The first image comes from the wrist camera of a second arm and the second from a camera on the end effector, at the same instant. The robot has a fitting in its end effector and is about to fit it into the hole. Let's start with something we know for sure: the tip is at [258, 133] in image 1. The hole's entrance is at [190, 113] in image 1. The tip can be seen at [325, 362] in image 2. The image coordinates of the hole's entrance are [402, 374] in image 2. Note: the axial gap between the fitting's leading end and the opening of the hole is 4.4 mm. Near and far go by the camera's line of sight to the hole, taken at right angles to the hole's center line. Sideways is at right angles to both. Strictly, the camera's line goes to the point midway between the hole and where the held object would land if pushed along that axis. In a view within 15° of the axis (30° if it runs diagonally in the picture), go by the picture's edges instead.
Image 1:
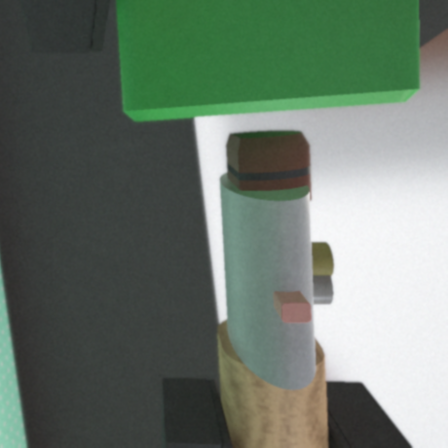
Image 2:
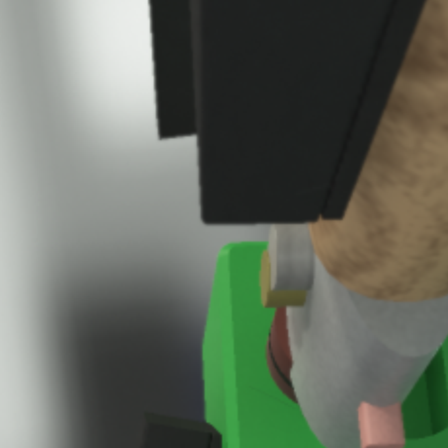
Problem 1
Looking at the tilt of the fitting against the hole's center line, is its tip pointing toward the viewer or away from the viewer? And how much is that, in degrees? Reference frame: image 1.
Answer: Toward, 1 deg

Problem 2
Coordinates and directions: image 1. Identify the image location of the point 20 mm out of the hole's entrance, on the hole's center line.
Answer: [196, 223]

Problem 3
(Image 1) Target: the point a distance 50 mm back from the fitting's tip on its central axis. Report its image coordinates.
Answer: [270, 402]

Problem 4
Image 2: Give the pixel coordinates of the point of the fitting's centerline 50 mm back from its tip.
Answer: [430, 119]

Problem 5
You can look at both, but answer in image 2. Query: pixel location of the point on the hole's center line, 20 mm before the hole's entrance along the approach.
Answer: [447, 310]

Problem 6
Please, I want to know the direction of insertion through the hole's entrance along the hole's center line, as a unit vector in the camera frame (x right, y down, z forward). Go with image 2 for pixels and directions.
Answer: [0.00, 0.30, 0.95]

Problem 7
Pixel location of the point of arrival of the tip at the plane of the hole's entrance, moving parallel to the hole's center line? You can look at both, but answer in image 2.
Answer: [319, 374]

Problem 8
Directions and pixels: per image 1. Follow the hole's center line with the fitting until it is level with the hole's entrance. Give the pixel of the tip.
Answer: [257, 108]

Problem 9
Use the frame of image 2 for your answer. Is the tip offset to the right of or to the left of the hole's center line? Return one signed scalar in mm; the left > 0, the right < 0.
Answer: 9.5

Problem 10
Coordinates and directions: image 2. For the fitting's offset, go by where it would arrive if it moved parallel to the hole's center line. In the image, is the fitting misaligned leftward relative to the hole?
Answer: Yes
